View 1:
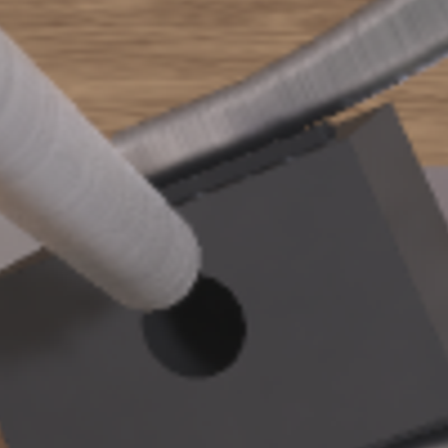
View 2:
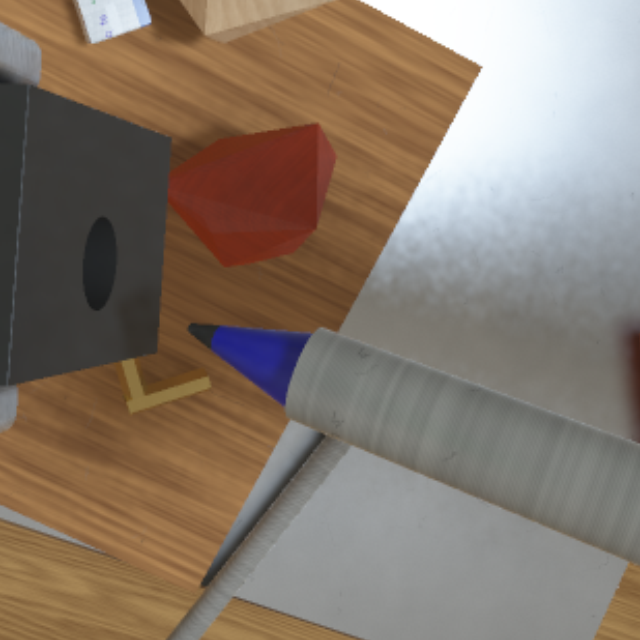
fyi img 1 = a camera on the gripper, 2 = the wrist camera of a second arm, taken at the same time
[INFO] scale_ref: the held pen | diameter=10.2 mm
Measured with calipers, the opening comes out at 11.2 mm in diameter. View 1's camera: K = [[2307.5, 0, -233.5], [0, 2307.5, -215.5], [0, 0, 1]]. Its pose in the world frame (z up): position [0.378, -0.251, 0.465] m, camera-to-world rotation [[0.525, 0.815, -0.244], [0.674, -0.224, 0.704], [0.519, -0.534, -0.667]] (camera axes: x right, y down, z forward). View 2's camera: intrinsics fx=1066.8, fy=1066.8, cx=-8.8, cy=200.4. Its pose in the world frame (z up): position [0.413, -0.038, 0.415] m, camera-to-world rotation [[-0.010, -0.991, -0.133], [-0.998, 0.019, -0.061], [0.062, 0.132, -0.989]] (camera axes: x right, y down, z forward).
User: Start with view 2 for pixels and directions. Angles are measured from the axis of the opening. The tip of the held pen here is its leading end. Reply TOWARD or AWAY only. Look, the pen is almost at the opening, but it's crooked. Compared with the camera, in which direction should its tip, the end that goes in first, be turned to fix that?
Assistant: TOWARD
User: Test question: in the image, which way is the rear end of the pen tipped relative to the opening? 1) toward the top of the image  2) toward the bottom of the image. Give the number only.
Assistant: 2
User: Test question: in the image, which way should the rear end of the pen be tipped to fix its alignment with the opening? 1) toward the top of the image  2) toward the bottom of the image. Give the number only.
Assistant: 1
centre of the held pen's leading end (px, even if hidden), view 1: (170, 278)
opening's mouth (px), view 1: (193, 325)
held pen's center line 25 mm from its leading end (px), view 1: (125, 238)
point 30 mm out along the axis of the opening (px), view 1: (148, 371)
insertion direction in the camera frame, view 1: [0.32, 0.08, 0.95]
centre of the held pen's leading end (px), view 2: (189, 327)
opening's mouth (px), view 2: (100, 263)
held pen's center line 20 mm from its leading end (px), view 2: (366, 396)
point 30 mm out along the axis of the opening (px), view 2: (366, 285)
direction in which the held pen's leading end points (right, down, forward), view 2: [-0.80, -0.29, 0.52]
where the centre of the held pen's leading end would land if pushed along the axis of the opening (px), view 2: (90, 316)
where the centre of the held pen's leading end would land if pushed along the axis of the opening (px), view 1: (186, 264)
